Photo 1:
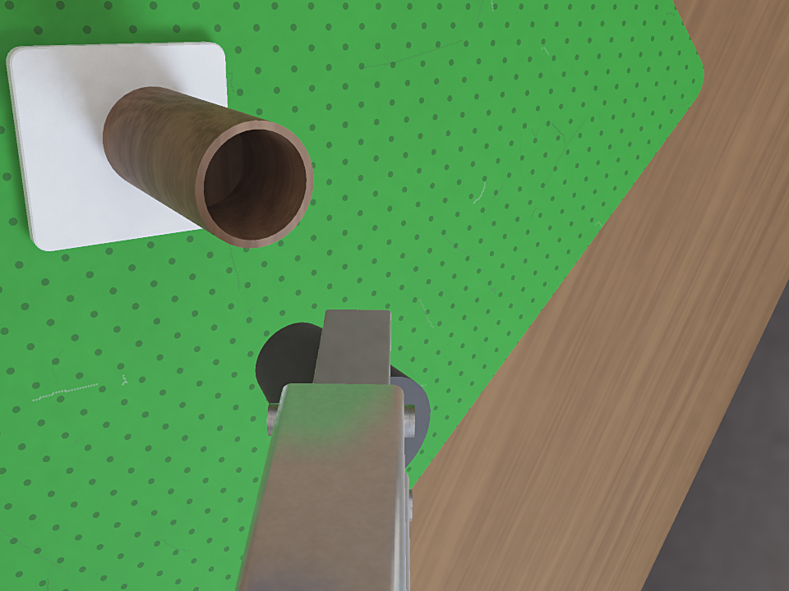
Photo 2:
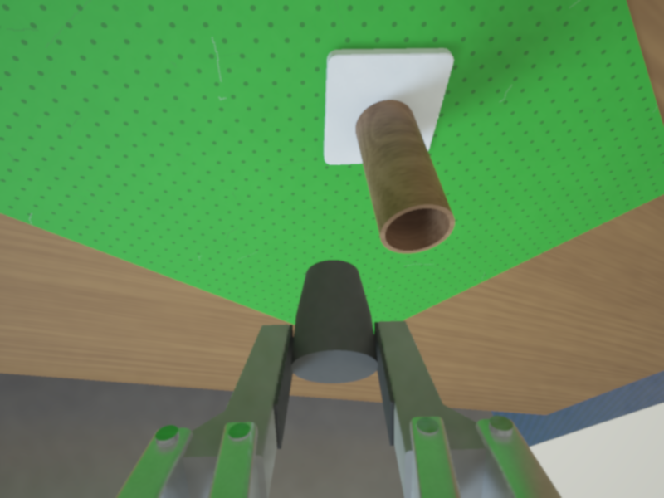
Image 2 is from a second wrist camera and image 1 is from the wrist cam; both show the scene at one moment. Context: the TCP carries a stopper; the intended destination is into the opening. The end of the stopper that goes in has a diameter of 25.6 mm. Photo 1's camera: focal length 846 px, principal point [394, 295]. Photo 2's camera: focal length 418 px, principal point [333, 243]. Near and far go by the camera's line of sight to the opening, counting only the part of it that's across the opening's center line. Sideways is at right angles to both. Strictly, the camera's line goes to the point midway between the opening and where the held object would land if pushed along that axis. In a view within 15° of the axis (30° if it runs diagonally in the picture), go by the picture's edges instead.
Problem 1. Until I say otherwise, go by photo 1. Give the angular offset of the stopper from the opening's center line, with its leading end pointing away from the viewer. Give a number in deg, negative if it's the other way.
-3.8

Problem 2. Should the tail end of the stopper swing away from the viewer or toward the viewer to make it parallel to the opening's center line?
Toward

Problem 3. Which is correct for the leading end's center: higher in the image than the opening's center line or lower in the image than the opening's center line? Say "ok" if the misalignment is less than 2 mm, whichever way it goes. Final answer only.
Lower

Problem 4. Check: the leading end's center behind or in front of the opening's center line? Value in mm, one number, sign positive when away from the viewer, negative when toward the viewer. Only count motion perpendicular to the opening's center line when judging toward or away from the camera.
21.2

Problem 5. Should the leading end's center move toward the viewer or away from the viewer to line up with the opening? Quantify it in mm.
Toward, 21.2 mm

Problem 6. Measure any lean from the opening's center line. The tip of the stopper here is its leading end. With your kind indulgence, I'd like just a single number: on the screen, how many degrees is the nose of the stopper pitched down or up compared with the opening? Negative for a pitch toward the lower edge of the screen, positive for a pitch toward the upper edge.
+3.9°
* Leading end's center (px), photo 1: [293, 360]
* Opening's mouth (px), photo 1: [256, 185]
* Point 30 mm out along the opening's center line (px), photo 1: [320, 215]
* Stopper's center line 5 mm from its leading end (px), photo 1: [304, 370]
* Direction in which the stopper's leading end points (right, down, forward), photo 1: [-0.57, -0.39, 0.73]
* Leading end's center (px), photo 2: [332, 275]
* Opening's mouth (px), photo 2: [417, 230]
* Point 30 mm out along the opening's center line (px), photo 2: [437, 294]
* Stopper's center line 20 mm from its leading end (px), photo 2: [333, 325]
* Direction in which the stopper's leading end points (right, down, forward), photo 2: [-0.02, -0.79, 0.61]
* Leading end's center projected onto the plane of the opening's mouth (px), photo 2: [326, 233]
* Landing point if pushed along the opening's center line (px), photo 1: [255, 331]

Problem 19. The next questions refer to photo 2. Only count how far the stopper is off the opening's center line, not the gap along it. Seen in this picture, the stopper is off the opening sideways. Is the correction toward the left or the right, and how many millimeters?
Toward the right, 35.1 mm
